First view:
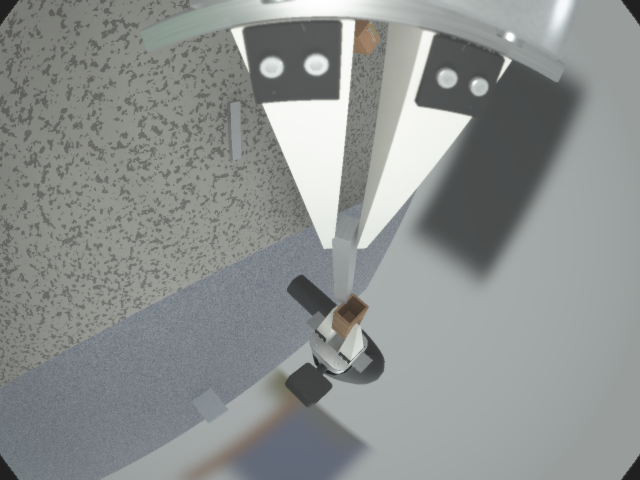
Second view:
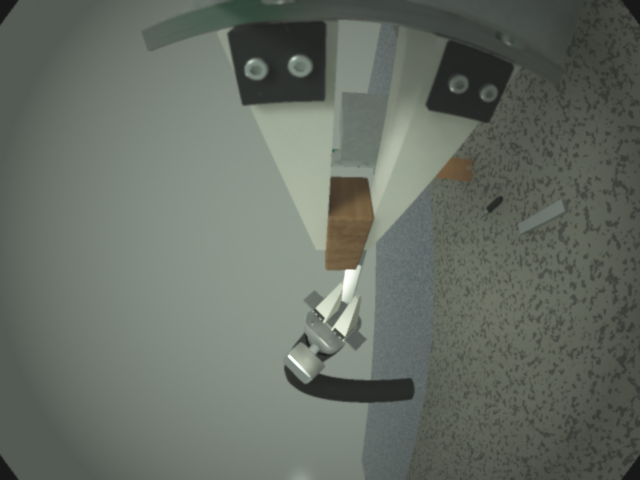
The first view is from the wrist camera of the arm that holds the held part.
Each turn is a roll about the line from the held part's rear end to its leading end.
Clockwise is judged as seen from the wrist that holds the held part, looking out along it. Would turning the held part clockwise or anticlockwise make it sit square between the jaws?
anticlockwise
